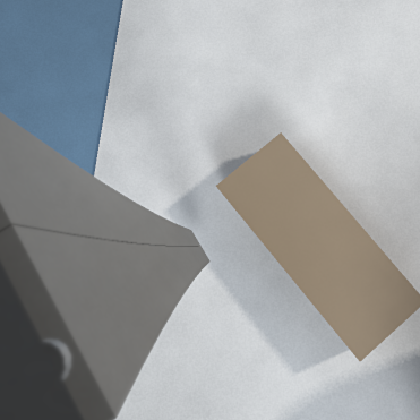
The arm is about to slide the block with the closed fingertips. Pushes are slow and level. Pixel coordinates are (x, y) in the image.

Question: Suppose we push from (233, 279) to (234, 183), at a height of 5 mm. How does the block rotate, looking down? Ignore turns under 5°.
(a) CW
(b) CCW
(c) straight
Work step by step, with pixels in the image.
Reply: In the image, it goes mostly up.
The center of mass is at (318, 242).
The push's line passes left of the center of mass.
Pushing up, left of the center of mass, turns it clockwise.
Answer: a
